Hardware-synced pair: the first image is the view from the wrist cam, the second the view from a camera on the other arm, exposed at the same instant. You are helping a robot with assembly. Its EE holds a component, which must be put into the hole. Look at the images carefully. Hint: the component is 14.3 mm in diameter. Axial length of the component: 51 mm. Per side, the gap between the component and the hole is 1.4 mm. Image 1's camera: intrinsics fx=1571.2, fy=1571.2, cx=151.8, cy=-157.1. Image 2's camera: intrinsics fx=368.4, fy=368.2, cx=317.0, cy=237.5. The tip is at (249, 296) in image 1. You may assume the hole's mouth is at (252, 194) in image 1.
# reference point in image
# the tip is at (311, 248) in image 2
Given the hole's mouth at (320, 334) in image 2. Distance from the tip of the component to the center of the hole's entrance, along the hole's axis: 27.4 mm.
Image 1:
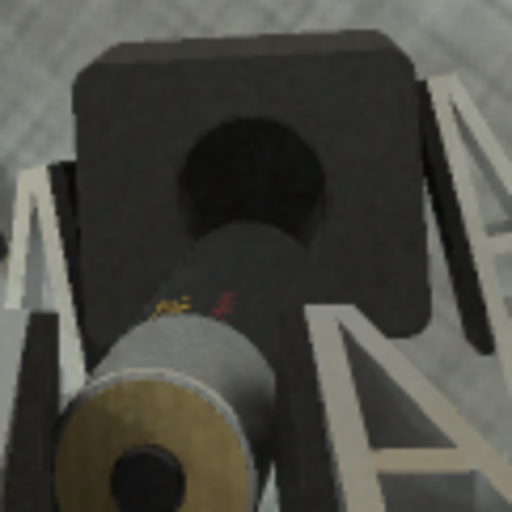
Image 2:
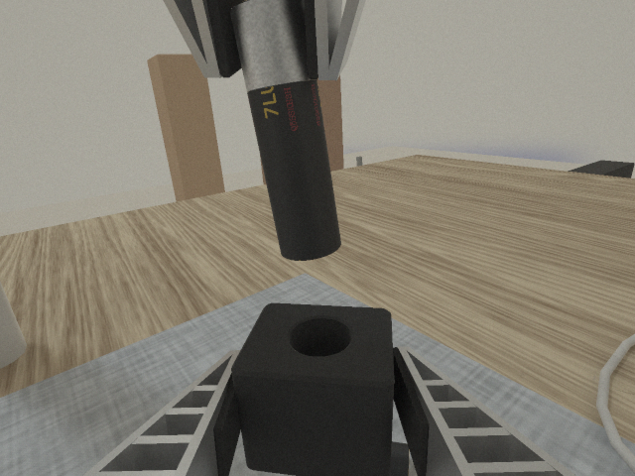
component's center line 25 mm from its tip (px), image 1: (209, 370)
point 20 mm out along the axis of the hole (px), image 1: (250, 229)
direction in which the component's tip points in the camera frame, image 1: [0.19, 0.04, 0.98]
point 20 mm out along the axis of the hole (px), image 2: (316, 268)
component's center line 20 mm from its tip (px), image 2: (296, 163)
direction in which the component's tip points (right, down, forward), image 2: [0.16, 0.93, 0.34]
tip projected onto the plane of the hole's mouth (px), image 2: (316, 345)
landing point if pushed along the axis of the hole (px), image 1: (253, 238)
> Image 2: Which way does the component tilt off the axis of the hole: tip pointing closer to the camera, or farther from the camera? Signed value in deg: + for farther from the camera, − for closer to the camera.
-1.4
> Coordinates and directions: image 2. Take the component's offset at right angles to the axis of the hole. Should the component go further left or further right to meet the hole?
right
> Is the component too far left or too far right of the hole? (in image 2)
left
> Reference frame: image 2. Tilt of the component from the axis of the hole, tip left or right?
right
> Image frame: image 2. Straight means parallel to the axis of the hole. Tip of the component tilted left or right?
Right
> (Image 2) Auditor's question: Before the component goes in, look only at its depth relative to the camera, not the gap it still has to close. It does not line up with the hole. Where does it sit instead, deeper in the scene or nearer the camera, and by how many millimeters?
Nearer the camera, 4.7 mm
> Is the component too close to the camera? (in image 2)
Yes.
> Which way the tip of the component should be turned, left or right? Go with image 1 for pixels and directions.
It should be turned to the left.
